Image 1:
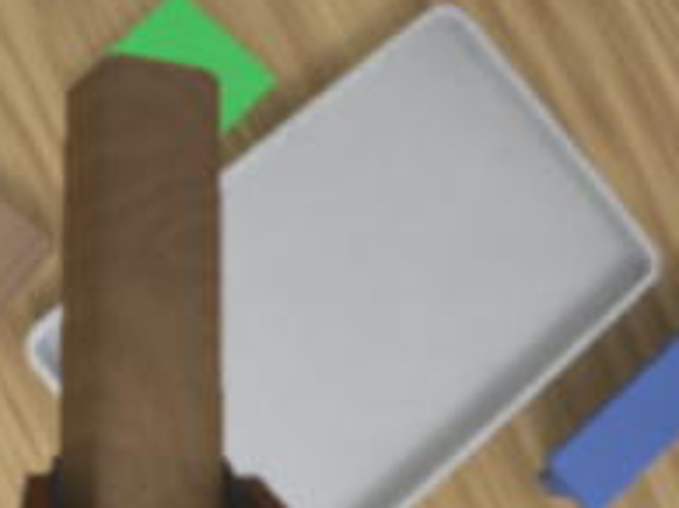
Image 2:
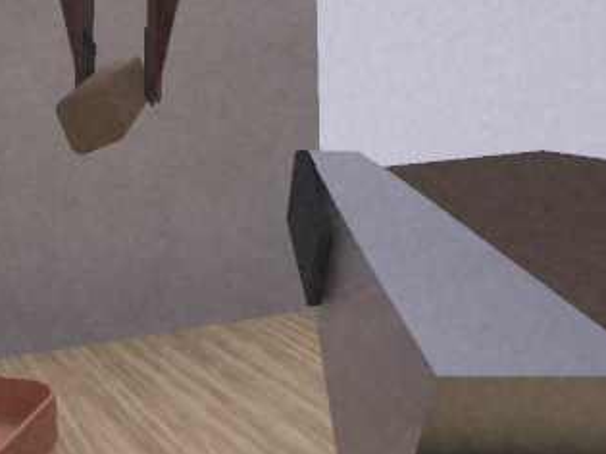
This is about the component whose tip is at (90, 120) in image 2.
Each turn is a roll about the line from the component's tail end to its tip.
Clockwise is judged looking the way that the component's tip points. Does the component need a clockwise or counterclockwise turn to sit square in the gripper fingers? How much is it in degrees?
20.2° counterclockwise
